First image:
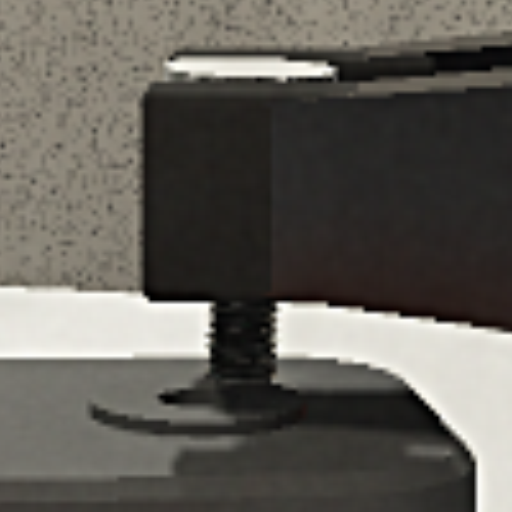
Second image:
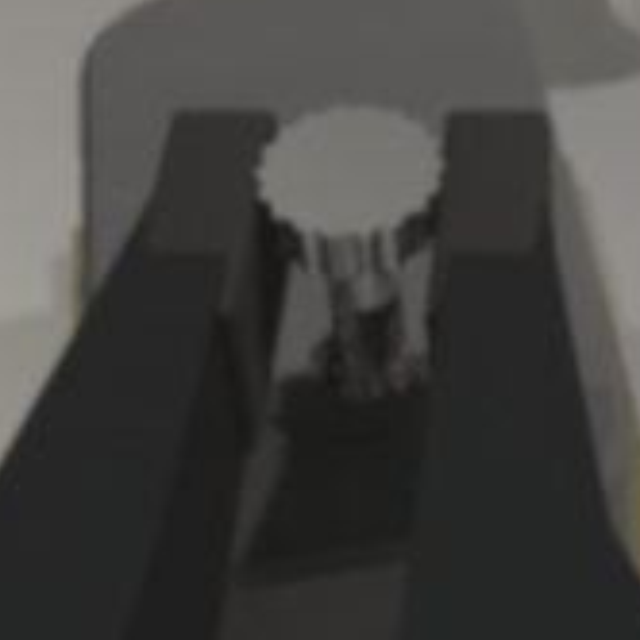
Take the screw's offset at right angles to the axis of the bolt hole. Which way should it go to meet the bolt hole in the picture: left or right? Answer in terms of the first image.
Left
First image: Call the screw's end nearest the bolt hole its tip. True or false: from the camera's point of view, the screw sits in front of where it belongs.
False
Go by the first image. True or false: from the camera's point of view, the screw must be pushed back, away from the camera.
False
